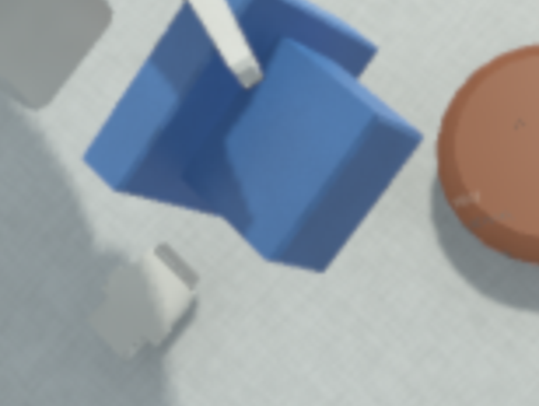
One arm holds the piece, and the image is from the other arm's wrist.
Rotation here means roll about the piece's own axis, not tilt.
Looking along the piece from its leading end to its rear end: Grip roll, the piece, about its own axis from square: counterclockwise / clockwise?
counterclockwise
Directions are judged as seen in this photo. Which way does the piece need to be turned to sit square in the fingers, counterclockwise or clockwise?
clockwise
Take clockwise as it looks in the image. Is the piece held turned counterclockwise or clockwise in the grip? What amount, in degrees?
counterclockwise, 19°
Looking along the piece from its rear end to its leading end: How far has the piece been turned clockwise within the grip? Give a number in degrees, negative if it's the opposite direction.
19
